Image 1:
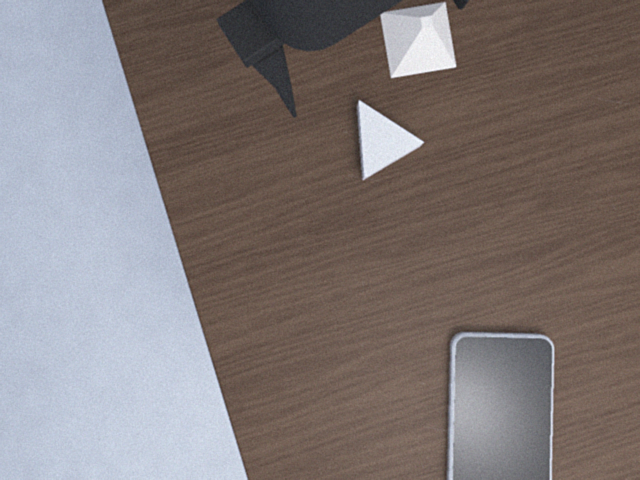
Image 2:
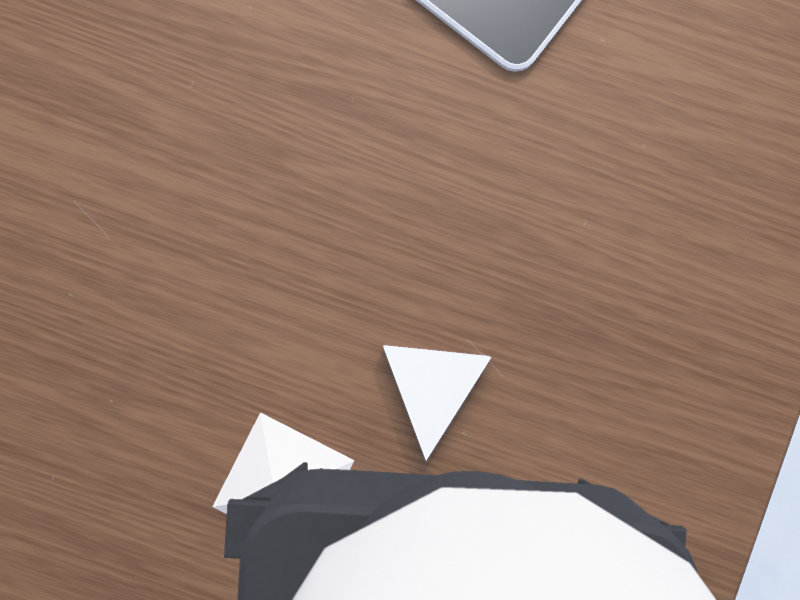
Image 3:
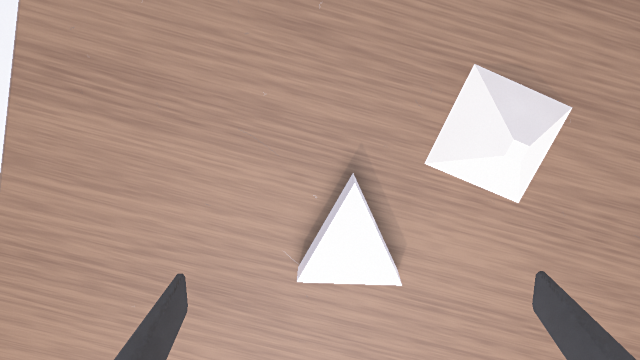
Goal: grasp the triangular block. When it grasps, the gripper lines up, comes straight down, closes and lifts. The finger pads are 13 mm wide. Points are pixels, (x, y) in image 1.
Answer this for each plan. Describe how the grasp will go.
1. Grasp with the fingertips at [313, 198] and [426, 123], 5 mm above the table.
It's held firmly, and lifts cleanly.
